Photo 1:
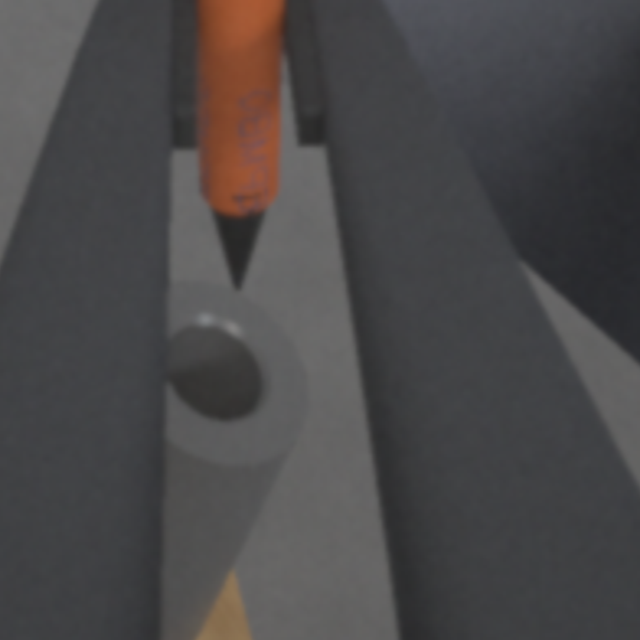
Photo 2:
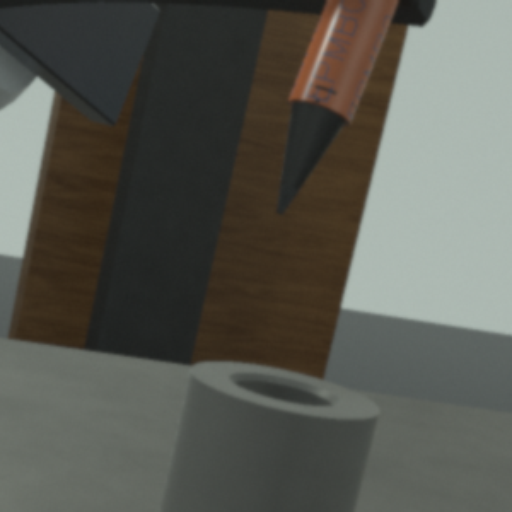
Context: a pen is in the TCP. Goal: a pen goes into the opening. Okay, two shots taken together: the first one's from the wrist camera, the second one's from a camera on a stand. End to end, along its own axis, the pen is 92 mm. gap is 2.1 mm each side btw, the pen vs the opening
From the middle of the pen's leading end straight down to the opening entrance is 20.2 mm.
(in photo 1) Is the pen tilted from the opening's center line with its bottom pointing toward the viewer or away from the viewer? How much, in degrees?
Away, 7 deg
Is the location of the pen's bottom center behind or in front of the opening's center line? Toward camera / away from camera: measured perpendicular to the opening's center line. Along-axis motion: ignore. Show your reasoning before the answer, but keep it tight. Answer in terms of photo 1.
Photo 1: bottom at (237, 287), opening at (215, 365)
Photo 2: bottom at (279, 213), opening at (284, 389)
Let g be the gap along the axis, d the offset away from photo 1's camera, and s the offset to the right in photo 1
s ≈ -1.3 mm
In photo 1 it looks 7.3 mm out along the axis: 0.69 g + 0.72 d = 7.3
In photo 2 it looks 21.3 mm out along the axis: 0.98 g - 0.15 d - 0.14 s = 21.3
Solving: g = 20.1 mm, d = -9.2 mm
=> In front
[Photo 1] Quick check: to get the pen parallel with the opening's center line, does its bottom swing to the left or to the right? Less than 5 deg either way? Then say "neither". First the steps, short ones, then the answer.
Bottom at (237, 287)
30 mm back along its center line: (240, 47)
If it were straight, that would be at (339, 61)
The difference has a component of 95.3 px to the left
At about 10.4 px/mm, that's 95.3 / 10.4 = 9.2 mm
Its top leans asin(9.2 / 30) = 18° that way, so its bottom points to the right
=> Left
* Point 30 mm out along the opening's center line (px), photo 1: (303, 171)
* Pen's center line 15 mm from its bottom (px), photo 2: (322, 102)
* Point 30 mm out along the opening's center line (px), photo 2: (341, 148)
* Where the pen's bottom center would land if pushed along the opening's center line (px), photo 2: (244, 367)
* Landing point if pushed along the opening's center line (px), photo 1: (177, 421)
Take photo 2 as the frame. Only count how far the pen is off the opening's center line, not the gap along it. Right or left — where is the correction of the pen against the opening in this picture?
Right
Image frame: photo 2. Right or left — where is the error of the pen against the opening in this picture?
Left
